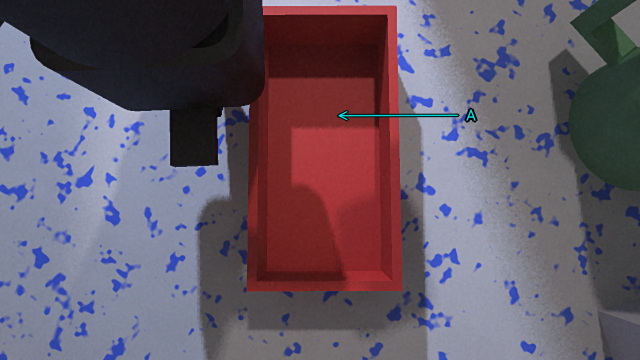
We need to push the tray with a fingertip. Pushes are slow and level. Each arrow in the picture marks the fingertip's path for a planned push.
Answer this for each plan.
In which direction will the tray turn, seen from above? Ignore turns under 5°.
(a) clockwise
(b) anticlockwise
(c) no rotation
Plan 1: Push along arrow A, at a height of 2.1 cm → b
